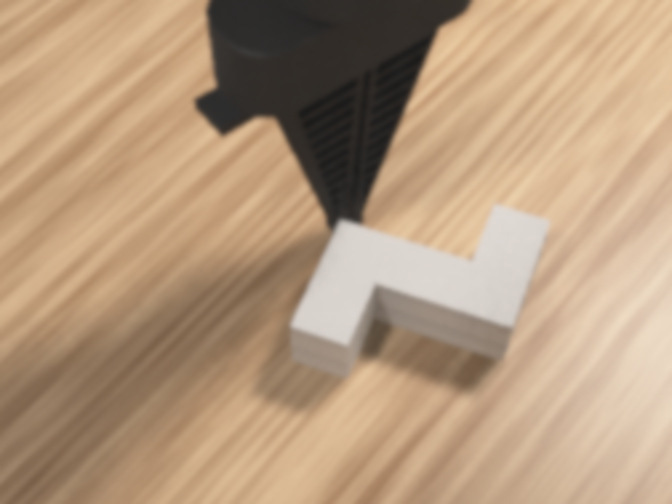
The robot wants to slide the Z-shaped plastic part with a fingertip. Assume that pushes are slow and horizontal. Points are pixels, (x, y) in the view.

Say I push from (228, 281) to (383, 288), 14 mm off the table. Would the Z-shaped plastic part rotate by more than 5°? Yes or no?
No
